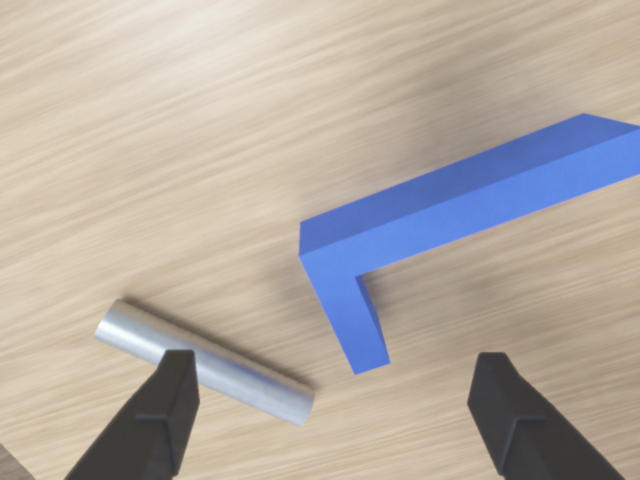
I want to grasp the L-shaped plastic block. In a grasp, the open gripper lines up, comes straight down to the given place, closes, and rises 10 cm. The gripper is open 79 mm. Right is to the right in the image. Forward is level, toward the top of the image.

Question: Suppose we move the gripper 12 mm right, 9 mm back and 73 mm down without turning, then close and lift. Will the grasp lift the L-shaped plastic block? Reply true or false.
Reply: true

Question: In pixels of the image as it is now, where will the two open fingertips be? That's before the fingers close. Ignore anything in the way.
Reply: (266, 278) and (439, 280)

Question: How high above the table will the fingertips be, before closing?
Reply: 9 mm

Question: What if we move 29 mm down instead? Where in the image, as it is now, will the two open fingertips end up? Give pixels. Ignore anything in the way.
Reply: (217, 318) and (442, 321)
